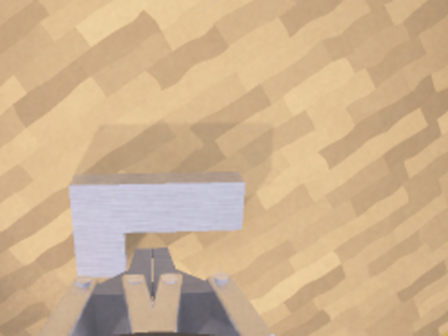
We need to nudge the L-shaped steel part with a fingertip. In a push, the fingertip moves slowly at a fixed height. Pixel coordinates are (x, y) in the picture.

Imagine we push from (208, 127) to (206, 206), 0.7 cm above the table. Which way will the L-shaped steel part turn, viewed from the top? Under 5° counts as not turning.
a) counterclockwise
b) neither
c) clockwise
c
